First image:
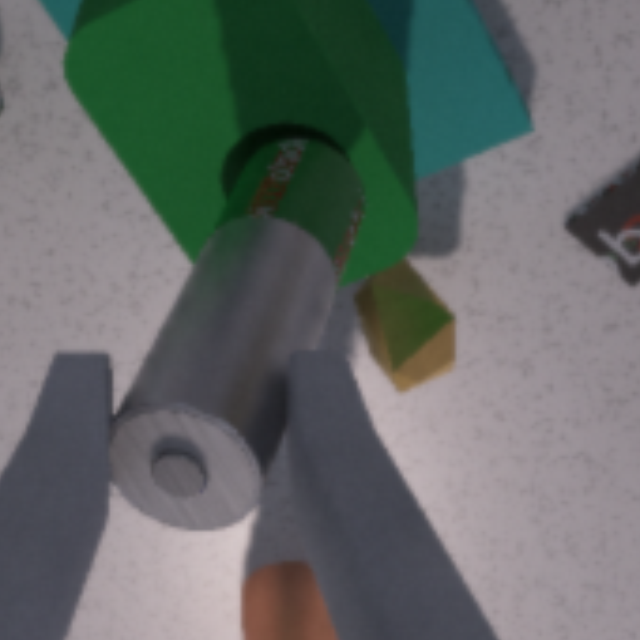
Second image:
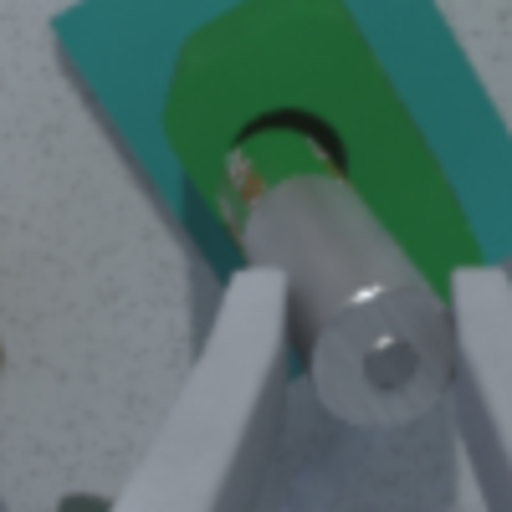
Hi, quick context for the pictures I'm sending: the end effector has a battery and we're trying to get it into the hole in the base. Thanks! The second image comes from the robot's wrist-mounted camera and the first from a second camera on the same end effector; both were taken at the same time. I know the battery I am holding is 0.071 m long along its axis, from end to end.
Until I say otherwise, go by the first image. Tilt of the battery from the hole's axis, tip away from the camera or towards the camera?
away
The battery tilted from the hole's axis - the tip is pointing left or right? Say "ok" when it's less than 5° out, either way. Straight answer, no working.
right
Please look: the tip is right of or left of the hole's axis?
right
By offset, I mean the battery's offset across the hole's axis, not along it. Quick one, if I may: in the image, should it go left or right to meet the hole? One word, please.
left
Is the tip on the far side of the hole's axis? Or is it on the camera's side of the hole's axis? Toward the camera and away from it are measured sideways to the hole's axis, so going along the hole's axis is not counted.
camera's side
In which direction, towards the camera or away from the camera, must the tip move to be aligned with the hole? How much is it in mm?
away, 1.4 mm
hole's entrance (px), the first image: (287, 180)
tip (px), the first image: (303, 194)
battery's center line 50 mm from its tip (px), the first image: (222, 376)
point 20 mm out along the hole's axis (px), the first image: (284, 251)
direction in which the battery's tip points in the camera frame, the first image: [0.28, -0.51, 0.81]
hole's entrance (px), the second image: (288, 167)
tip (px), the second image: (274, 184)
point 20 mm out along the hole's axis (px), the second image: (291, 199)
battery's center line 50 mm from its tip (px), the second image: (348, 298)
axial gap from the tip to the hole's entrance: 6.3 mm
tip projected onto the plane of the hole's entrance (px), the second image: (273, 175)
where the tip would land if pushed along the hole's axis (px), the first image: (303, 173)
